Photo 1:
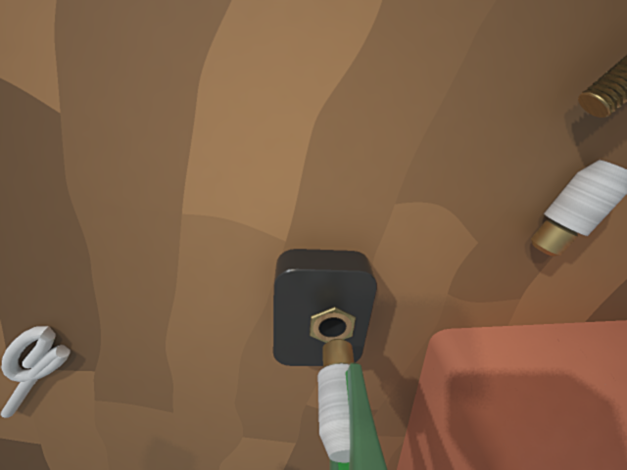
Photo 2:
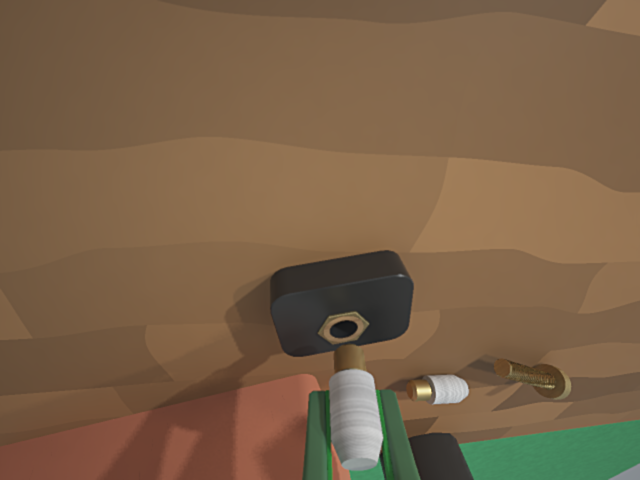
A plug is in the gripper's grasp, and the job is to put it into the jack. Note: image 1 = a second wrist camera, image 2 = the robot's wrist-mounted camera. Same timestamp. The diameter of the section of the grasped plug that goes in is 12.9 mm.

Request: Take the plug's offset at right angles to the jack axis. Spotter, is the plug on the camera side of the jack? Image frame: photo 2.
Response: No

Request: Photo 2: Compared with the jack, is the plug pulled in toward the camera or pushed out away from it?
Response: Pushed out

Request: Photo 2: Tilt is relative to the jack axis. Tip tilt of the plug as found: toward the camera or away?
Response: As found, the tip is tilted 2° away from the camera.

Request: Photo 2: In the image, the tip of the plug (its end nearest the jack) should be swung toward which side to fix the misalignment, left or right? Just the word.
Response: left
